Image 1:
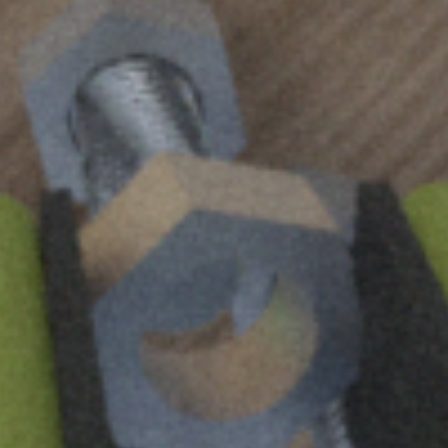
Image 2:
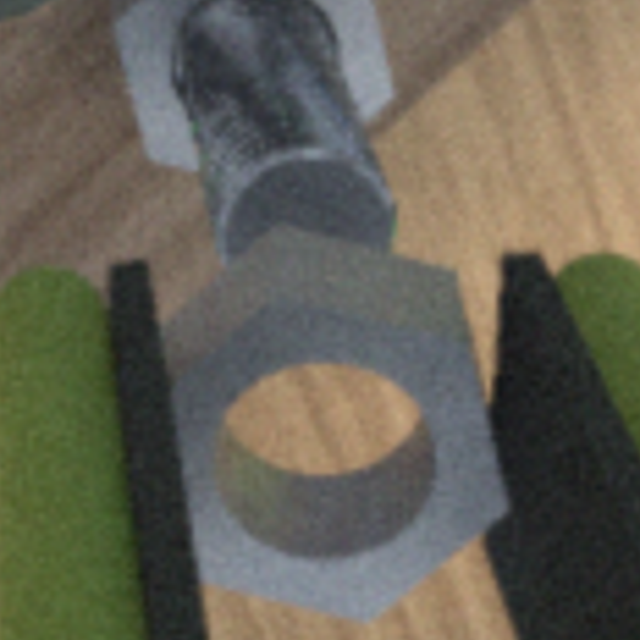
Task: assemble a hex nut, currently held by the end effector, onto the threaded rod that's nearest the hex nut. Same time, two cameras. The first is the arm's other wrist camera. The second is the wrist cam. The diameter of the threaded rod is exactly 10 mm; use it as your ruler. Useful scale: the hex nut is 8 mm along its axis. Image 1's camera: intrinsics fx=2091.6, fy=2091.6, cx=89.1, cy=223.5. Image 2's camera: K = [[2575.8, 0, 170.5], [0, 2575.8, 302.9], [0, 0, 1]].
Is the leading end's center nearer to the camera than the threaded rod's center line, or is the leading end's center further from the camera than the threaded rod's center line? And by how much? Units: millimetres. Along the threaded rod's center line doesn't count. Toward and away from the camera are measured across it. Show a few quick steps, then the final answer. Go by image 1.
Image 1: leading end at (195, 277), threaded rod at (173, 272)
Image 2: leading end at (321, 382), threaded rod at (307, 235)
Let g be the gap along the axis, d the offset away from image 1's camera, and s the offset to the right in image 1
s ≈ 1.3 mm
In image 1 it looks 0.6 mm out along the axis: 0.46 g + 0.89 d - 0.01 s = 0.6
In image 2 it looks 7.3 mm out along the axis: 0.42 g - 0.91 d - 0.05 s = 7.3
Solving: g = 9.0 mm, d = -4.0 mm
Final answer: nearer, 4.0 mm
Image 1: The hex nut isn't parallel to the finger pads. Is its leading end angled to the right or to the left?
left
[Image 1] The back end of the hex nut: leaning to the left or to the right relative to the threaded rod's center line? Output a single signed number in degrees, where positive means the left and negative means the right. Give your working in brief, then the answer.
Leading end at (195, 277)
10 mm back along its center line: (235, 353)
If it were straight, that would be at (216, 355)
The difference has a component of 19.2 px to the right
At about 17.24 px/mm, that's 19.2 / 17.24 = 1.1 mm
Its back end leans asin(1.1 / 10) = 6° that way, so its leading end points to the left
Final answer: -6
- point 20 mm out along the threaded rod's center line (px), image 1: (211, 427)
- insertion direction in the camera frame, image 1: [-0.07, -0.43, 0.90]
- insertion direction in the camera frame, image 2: [-0.07, -0.43, 0.90]
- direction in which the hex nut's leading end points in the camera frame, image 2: [0.04, -0.43, 0.90]
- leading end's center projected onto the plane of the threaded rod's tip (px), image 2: (300, 307)
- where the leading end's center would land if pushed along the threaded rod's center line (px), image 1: (179, 215)
